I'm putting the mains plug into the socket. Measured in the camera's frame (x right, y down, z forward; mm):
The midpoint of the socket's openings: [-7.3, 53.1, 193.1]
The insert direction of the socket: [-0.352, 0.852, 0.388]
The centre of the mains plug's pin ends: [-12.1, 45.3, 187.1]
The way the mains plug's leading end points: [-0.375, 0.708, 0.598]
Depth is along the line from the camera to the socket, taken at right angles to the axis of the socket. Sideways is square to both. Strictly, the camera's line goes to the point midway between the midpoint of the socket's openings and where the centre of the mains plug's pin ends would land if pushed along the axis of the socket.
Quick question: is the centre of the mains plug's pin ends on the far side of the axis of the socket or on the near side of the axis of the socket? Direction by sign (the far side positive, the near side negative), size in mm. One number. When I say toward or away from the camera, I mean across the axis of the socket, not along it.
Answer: -3.9
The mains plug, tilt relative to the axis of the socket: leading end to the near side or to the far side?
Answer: Far side
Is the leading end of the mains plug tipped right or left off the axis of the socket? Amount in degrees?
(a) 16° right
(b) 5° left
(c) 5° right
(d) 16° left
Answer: b
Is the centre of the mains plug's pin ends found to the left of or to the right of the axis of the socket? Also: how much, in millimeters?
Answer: Left, 7.2 mm
